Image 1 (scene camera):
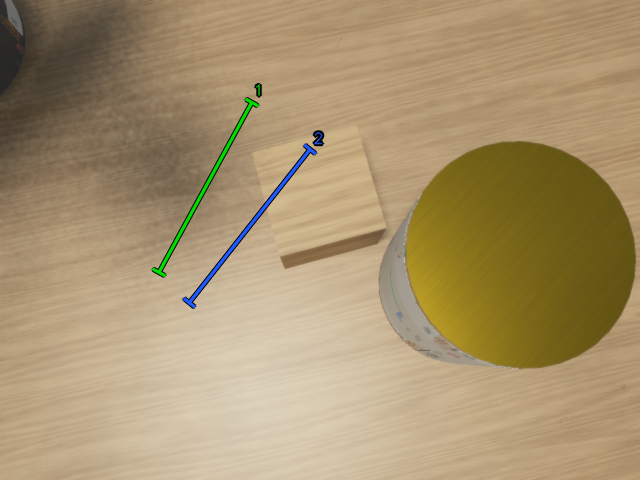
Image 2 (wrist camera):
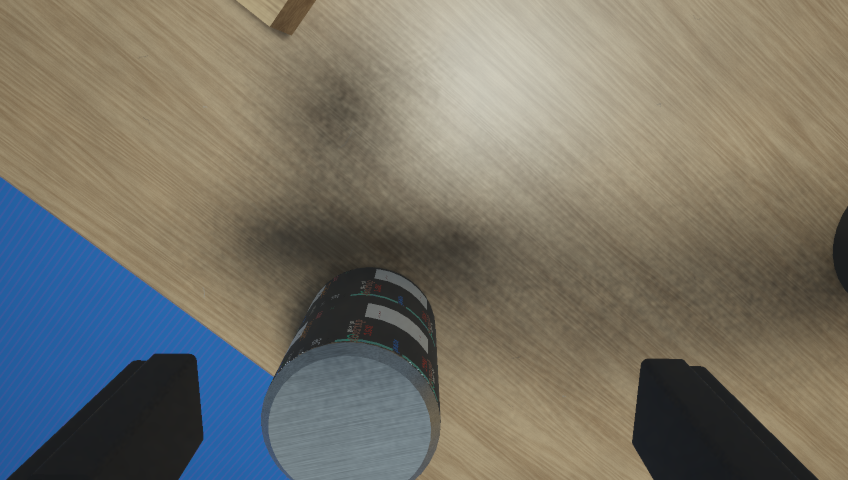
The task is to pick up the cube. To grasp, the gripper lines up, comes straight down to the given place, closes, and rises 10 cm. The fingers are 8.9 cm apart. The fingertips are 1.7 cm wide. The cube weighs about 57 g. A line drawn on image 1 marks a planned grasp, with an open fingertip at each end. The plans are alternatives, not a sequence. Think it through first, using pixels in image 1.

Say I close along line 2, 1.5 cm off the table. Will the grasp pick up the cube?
Open fingertips: (189, 302) and (310, 149)
Way in: a finger hits the cube at (327, 141).
Answer: No

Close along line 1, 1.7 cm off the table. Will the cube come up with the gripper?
Open fingertips: (158, 272) and (251, 102)
Way in: clear.
Between the pads: nothing. They close 0.9 cm to the side of it.
Answer: No.
